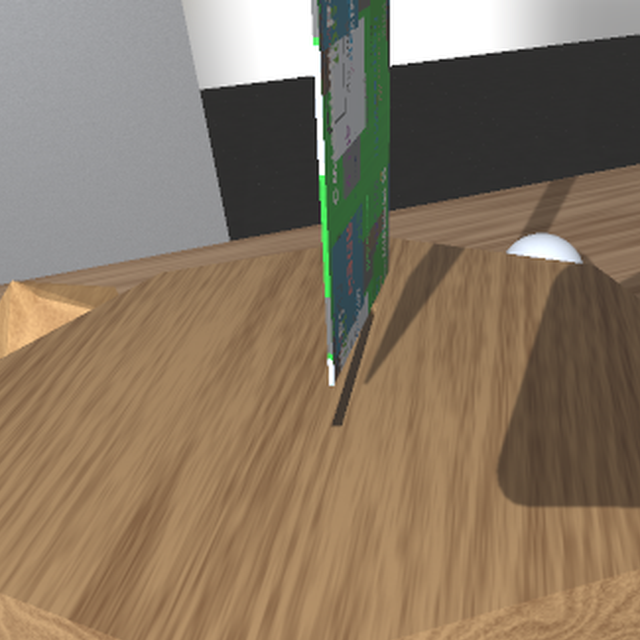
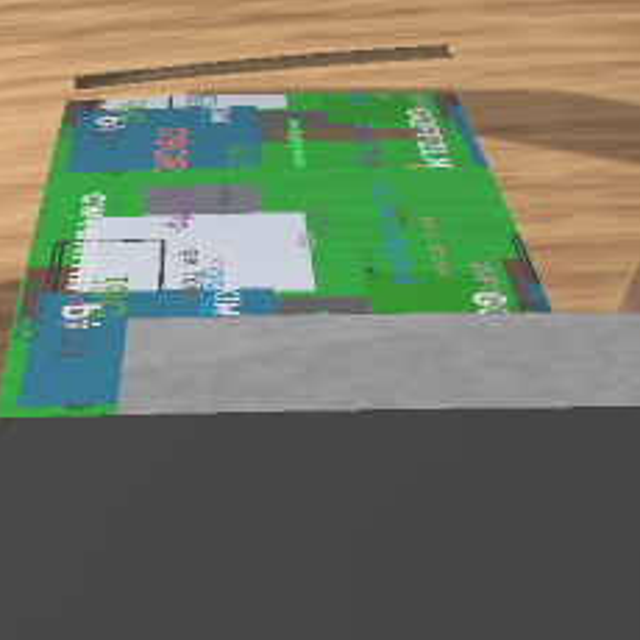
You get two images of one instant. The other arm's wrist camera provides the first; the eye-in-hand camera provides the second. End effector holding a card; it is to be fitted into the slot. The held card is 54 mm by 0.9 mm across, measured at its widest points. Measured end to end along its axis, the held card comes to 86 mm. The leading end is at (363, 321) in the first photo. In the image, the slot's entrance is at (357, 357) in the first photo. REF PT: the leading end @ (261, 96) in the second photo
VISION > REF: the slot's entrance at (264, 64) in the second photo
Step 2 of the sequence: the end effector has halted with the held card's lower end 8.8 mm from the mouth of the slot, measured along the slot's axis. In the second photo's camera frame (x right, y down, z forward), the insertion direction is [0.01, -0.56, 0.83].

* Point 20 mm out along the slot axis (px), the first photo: (346, 268)
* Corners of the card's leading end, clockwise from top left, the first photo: (384, 273), (388, 274), (336, 382), (331, 382)
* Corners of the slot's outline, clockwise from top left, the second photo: (76, 76), (451, 44), (452, 58), (78, 89)
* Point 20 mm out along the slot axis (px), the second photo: (270, 103)
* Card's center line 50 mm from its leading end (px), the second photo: (280, 268)
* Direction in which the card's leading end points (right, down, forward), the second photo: [0.00, -0.63, 0.78]
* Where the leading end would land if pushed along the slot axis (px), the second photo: (259, 80)
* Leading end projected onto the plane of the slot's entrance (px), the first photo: (367, 359)
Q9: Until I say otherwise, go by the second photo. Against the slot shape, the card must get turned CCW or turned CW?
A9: CCW
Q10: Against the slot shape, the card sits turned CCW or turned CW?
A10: CW
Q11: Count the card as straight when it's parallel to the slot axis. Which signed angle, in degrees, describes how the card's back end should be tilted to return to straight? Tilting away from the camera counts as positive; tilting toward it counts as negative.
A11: -4.9°
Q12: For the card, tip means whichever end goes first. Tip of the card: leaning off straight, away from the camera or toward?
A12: Toward
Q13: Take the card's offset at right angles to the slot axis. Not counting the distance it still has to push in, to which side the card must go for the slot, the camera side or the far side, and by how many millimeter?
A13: To the camera side, 2.2 mm.
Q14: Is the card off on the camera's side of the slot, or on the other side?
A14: the other side
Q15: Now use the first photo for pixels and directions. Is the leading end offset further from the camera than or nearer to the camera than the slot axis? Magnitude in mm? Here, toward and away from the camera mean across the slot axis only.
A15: Nearer, 1.5 mm
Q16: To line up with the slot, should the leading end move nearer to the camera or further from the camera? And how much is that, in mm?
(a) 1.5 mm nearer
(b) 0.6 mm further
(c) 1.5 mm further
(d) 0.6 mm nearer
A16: c
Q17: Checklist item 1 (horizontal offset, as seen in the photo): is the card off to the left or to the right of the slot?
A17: Right
